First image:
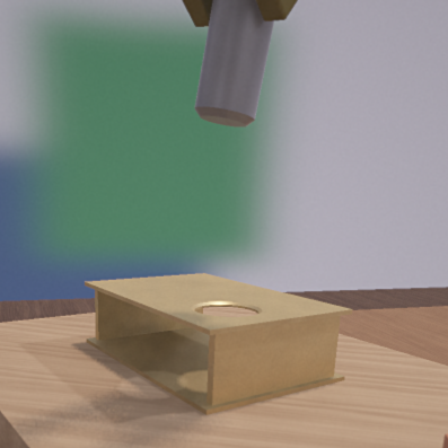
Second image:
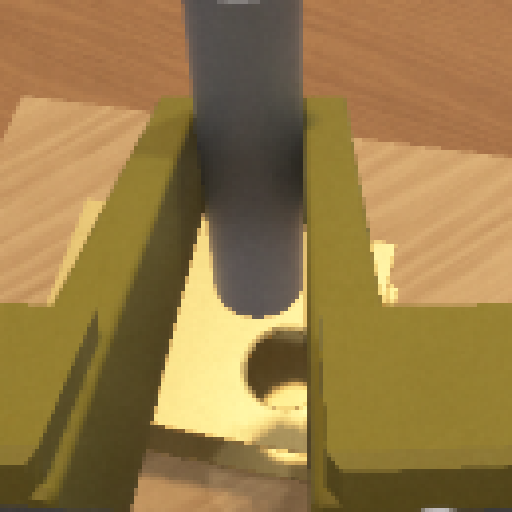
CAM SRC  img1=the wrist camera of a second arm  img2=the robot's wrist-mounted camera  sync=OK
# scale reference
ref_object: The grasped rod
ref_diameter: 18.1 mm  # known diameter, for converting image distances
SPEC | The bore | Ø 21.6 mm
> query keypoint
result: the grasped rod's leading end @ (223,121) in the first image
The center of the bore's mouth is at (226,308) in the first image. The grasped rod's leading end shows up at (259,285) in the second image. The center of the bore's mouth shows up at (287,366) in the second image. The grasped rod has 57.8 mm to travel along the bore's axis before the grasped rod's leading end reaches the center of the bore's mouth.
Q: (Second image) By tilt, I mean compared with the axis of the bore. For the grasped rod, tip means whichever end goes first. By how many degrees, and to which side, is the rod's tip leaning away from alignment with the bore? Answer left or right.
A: 7 degrees, left
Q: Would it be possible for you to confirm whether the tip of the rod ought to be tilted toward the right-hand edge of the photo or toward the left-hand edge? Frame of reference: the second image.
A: It ought to be tilted toward the right-hand edge.
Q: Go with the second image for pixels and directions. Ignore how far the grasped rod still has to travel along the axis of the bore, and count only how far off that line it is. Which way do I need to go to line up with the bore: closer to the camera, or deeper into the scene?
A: Deeper into the scene.
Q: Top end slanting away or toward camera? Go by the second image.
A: away
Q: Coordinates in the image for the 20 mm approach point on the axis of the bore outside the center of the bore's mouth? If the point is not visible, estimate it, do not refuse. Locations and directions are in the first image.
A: (229,248)
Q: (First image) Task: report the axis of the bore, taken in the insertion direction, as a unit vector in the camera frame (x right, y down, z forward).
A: [-0.03, 0.96, 0.27]
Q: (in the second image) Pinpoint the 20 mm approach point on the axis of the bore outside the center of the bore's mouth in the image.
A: (277,333)
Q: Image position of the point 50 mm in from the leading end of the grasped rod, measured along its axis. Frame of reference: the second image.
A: (249,114)
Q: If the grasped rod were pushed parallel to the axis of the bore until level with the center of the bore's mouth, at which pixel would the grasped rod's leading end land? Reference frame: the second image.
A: (291,392)
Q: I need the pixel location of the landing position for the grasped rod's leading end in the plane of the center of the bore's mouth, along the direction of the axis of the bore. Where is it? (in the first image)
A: (215,312)
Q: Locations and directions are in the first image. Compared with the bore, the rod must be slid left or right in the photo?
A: Right
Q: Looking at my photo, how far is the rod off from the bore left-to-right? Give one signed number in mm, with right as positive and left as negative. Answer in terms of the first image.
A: -4 mm
